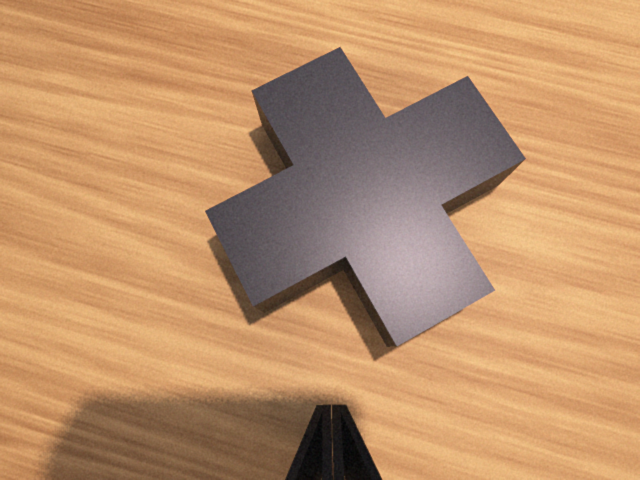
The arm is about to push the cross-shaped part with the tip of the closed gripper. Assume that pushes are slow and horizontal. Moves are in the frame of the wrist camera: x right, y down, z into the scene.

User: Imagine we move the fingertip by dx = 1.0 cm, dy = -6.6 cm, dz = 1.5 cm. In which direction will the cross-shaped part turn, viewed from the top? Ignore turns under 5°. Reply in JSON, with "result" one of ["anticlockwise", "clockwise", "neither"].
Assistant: {"result": "neither"}
